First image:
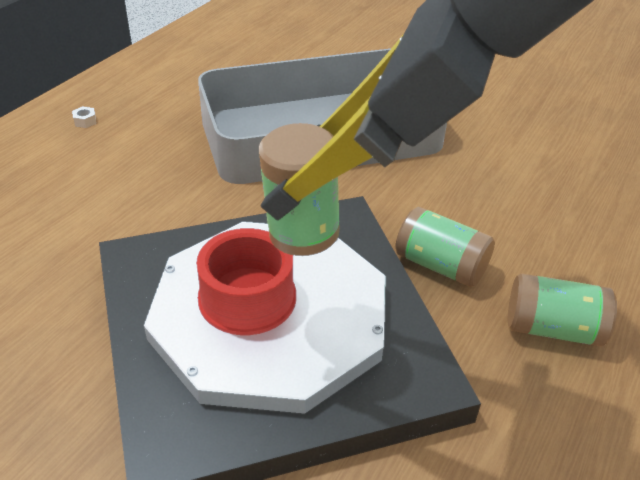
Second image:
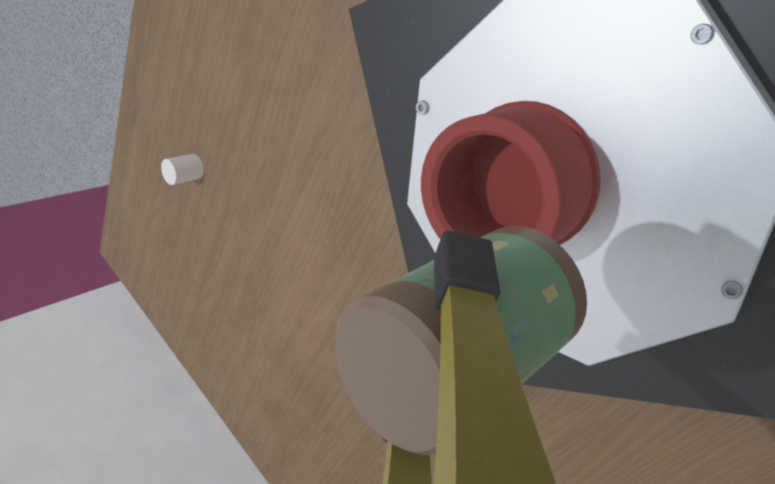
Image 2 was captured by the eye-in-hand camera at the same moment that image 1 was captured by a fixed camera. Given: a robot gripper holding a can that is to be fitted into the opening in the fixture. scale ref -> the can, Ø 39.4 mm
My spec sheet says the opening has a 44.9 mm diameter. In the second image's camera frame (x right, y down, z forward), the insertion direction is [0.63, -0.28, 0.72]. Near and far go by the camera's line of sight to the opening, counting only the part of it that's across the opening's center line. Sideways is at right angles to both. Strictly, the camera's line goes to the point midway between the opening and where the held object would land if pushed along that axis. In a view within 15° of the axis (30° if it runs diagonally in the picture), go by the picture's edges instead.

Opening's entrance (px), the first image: [245, 259]
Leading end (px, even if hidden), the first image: [304, 234]
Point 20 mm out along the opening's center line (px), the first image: [243, 234]
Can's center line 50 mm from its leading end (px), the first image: [299, 162]
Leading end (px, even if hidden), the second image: [527, 287]
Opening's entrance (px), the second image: [483, 195]
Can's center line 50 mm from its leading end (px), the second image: [421, 357]
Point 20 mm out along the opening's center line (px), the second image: [454, 208]
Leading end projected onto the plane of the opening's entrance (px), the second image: [571, 253]
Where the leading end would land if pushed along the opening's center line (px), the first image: [303, 276]
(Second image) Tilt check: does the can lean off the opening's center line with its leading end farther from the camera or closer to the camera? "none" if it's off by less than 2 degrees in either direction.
Closer
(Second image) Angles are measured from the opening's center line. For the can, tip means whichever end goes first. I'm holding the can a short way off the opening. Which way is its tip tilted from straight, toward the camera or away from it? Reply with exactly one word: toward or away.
toward
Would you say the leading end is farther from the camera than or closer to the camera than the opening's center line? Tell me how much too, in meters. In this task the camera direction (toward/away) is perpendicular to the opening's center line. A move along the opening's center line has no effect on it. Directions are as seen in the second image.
Closer, 0.0183 m
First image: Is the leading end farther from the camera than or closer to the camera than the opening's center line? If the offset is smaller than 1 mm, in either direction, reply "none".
Closer
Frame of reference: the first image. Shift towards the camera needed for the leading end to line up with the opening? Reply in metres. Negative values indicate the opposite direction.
-0.0162
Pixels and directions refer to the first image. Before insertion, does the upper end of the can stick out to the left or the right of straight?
left
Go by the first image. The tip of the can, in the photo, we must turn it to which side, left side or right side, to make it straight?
left
